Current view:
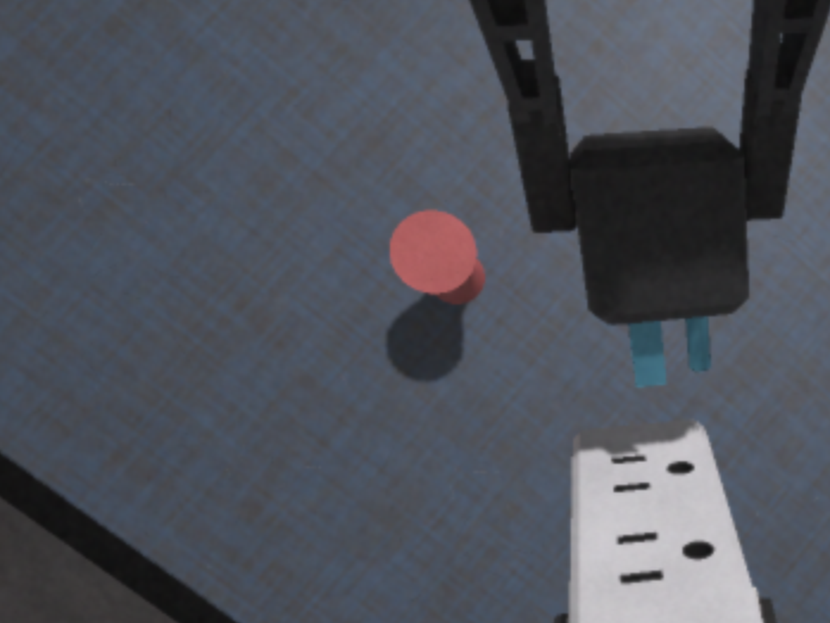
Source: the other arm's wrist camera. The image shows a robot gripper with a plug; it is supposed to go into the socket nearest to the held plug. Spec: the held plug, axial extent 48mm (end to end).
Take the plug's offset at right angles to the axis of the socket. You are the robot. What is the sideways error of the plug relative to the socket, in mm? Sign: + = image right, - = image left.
+6 mm

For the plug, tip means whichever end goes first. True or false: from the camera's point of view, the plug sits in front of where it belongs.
False

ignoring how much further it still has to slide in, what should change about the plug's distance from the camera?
make it closer
